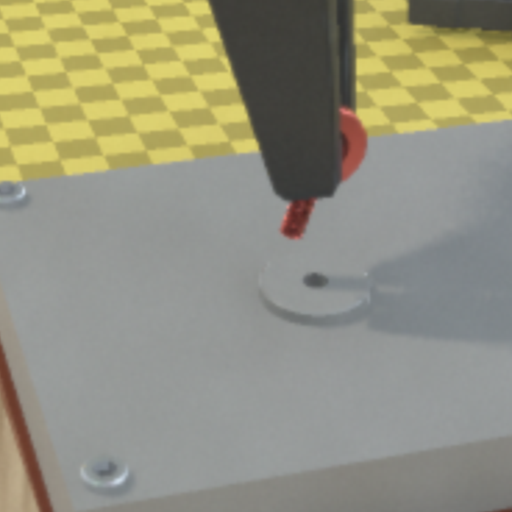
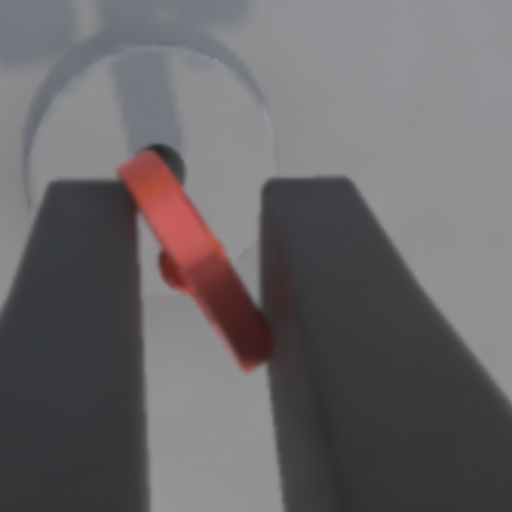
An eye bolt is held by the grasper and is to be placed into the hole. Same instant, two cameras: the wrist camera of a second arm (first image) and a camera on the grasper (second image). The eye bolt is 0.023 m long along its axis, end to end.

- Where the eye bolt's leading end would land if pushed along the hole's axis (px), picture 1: (288, 276)
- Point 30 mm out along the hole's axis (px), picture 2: (283, 276)
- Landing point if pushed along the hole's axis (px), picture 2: (158, 235)
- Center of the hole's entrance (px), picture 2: (156, 174)
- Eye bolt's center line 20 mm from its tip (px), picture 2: (200, 259)

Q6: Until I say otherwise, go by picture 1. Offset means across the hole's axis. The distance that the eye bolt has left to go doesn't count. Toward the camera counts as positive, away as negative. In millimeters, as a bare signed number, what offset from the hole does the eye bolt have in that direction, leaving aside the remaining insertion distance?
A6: -0.7

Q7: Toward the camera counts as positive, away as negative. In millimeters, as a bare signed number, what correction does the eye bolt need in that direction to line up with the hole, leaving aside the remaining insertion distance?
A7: 0.7

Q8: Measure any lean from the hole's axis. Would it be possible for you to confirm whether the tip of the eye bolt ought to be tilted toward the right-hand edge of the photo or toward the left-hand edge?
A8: It ought to be tilted toward the right-hand edge.

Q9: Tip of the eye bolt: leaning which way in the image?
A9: Left
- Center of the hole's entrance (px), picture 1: (315, 280)
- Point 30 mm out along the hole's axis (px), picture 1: (325, 117)

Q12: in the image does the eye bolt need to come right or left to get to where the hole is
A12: right

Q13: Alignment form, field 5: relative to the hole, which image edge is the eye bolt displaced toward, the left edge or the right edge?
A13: Left edge
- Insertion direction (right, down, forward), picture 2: [-0.19, -0.14, 0.97]
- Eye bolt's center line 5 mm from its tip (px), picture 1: (300, 206)

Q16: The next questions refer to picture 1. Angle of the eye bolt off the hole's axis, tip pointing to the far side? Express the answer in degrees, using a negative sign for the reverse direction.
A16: -9.2

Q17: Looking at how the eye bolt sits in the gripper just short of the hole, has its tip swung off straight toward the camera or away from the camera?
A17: Its tip has swung 9.2° toward the camera.
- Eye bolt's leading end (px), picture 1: (290, 234)
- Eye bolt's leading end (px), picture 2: (187, 262)
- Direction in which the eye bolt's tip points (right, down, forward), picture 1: [-0.32, 0.84, 0.44]

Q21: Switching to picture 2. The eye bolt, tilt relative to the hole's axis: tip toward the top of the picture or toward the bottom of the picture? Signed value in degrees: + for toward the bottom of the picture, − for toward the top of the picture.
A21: 14.0

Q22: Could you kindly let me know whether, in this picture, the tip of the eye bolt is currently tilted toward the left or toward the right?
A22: The tip is tilted toward the right.

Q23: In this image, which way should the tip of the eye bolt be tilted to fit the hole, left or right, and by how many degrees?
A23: Left, 11.8 degrees
